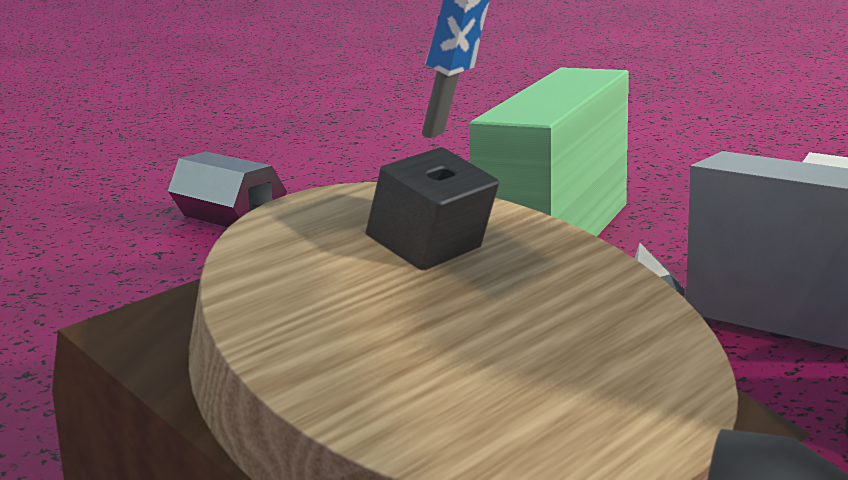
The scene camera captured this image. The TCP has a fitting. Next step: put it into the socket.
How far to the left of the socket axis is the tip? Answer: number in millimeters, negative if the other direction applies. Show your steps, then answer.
Tip at (432, 132), socket at (441, 173)
Gap along the axis ≈ 6.9 mm
Pushed straight in, it lands at (425, 162)
Its miss has a component of 17.8 px to the left
Scale that way ≈ 4.96 px/mm
Offset = 17.8 / 4.96 = 3.6 mm
Answer: 3.6

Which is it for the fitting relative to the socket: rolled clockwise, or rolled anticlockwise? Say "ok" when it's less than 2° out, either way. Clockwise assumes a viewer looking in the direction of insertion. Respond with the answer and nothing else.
anticlockwise

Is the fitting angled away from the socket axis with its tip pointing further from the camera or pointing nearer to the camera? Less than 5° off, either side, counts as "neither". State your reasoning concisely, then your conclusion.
If it were straight, the fitting would be seen about 66° from end-on
It's seen about 66° from end-on
Its back end leans 66 - 66 = 0°
Answer: neither

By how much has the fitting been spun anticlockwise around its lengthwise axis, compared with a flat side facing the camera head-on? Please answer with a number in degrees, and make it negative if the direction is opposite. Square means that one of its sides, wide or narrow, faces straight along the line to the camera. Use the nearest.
-30

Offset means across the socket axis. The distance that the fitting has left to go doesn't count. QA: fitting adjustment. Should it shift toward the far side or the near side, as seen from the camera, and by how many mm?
Near side, 2.8 mm

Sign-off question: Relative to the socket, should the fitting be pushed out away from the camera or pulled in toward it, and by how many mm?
In toward the camera, 2.8 mm
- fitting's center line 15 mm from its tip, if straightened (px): (450, 64)
